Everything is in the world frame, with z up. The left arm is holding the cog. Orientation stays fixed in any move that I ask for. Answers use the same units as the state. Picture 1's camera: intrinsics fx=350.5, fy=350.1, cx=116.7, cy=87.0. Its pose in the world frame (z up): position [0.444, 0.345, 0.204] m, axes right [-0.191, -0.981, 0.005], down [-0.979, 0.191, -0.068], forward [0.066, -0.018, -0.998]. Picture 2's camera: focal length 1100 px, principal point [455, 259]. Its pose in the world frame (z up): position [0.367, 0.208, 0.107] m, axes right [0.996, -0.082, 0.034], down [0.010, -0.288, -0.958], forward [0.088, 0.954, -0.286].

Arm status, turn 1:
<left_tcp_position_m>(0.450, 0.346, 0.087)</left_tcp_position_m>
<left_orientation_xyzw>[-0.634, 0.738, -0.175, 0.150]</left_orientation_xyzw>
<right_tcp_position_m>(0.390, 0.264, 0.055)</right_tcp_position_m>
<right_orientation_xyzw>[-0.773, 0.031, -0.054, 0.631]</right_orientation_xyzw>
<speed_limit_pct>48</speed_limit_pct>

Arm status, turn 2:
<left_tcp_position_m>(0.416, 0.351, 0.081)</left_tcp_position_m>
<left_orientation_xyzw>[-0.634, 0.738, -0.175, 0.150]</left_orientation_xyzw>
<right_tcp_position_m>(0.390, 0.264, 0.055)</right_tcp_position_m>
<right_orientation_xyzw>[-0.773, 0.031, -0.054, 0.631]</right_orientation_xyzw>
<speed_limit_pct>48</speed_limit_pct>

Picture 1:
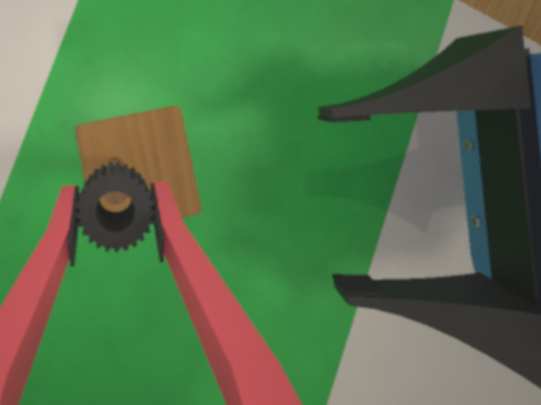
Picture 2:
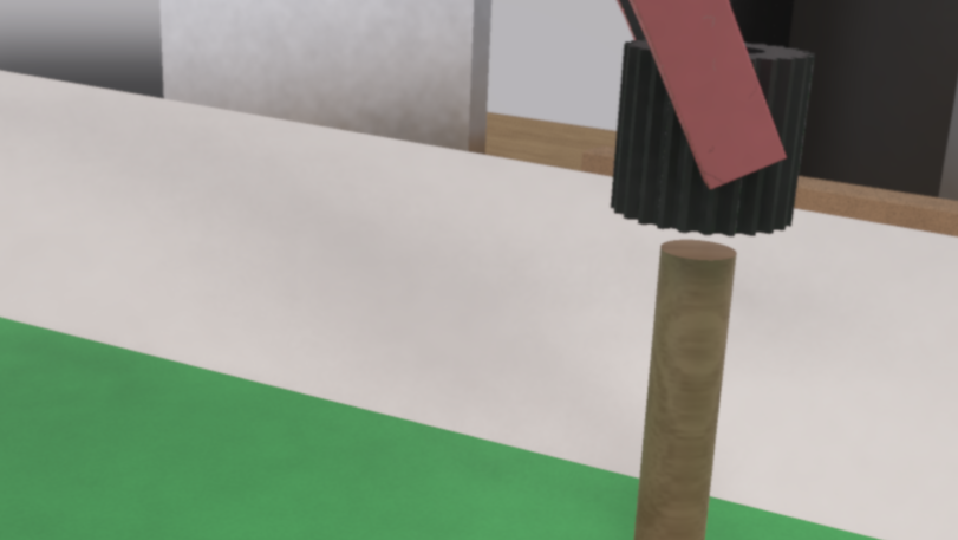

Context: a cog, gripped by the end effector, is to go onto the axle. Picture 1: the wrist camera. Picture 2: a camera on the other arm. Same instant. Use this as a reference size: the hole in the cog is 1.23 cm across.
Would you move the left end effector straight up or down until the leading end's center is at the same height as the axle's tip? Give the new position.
(0.416, 0.351, 0.076)

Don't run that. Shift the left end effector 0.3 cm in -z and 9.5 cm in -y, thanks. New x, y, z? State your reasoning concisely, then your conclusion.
Now at (0.416, 0.351, 0.081)
Move by (0.000, -0.095, -0.003)
x: 0.416 + 0.000 = 0.416
y: 0.351 - 0.095 = 0.256
z: 0.081 - 0.003 = 0.078
Final answer: (0.416, 0.256, 0.078)
